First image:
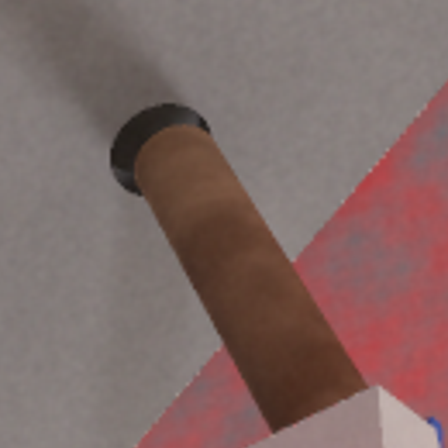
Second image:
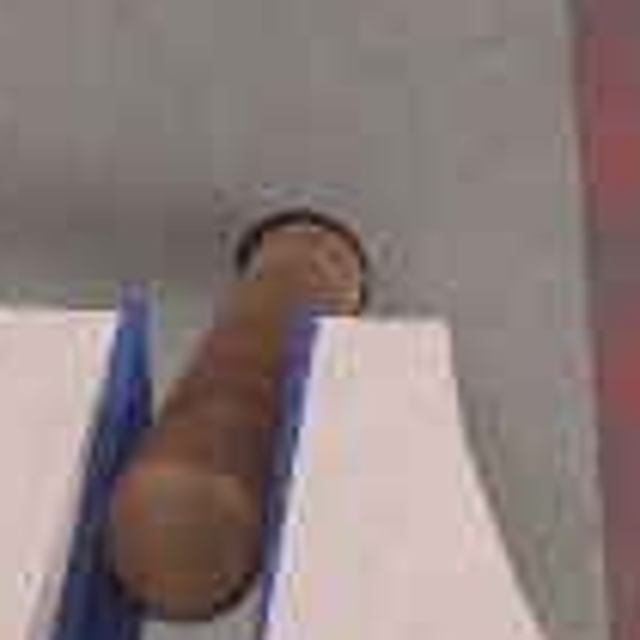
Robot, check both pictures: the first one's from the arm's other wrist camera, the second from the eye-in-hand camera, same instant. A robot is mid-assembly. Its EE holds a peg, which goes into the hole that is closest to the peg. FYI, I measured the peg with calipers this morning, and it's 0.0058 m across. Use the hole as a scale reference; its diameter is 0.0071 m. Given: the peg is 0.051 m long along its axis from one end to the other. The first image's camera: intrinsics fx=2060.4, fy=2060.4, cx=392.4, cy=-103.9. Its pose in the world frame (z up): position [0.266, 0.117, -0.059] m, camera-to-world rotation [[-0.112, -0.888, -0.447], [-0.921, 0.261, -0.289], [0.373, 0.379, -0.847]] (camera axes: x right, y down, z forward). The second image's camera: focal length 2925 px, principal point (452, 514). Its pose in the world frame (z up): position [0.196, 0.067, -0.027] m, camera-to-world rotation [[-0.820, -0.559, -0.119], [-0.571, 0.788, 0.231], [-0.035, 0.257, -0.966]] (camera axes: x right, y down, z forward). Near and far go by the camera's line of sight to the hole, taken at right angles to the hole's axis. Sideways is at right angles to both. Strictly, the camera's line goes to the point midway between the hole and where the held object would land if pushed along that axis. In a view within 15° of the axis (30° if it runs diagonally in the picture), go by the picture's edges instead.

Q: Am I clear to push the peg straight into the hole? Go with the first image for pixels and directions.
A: Yes. It's lined up and straight, so push it straight in.
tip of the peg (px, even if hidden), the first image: (174, 159)
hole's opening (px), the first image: (161, 151)
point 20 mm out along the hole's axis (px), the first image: (256, 316)
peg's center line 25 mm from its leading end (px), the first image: (301, 377)
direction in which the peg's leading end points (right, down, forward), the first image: [-0.37, -0.38, 0.85]
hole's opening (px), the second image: (300, 278)
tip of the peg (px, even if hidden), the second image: (305, 276)
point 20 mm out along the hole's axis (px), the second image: (262, 359)
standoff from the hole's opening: 0.13 cm
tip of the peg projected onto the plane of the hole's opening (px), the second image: (308, 272)
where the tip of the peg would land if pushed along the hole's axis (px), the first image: (169, 150)
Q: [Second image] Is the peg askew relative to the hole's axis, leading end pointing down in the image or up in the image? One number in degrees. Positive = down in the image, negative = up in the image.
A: 0
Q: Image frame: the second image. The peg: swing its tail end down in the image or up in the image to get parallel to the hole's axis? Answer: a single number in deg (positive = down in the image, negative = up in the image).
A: 0
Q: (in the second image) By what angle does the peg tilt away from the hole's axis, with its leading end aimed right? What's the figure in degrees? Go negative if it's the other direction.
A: 0
